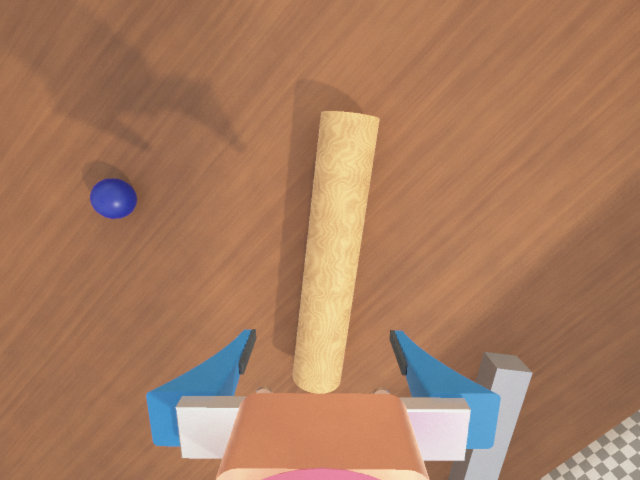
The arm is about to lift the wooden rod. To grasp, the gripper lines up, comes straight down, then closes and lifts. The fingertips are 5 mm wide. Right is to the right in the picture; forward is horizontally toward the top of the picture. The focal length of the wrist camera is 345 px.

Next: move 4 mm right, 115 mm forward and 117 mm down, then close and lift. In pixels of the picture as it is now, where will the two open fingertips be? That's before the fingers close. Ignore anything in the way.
(285, 104) and (372, 104)

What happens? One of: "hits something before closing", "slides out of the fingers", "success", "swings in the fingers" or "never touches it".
never touches it

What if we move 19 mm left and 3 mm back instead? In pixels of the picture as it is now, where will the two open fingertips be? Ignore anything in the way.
(215, 339) and (347, 339)

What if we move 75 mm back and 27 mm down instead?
(270, 423) and (374, 424)

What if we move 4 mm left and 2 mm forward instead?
(246, 330) and (380, 331)

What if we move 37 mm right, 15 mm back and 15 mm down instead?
(333, 345) and (454, 346)
